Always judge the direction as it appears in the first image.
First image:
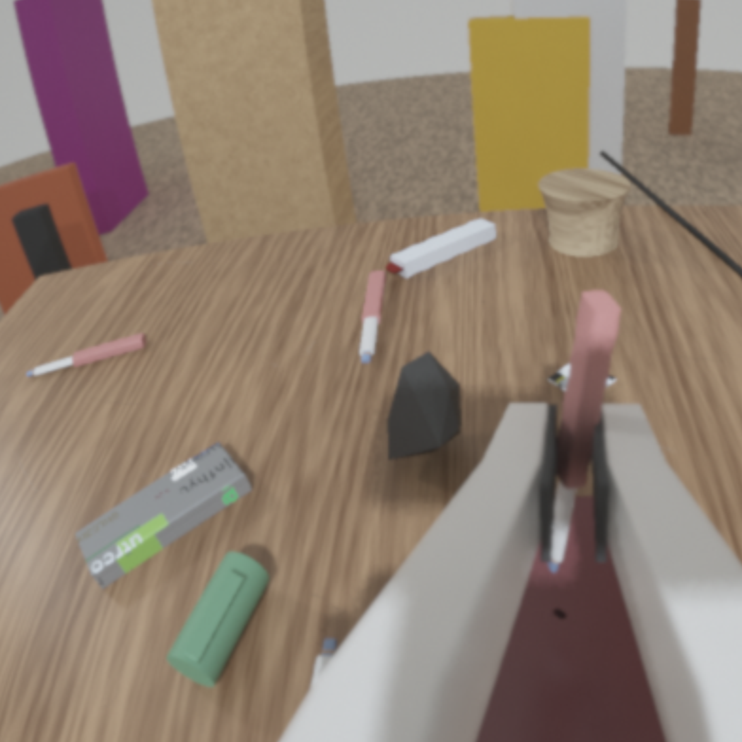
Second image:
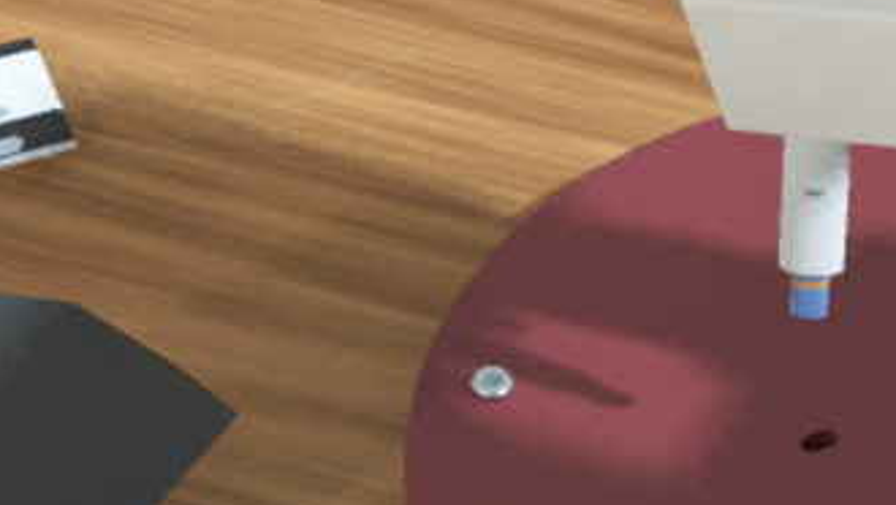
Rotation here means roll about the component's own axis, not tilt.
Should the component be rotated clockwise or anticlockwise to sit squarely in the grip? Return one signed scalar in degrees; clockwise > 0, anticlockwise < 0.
21
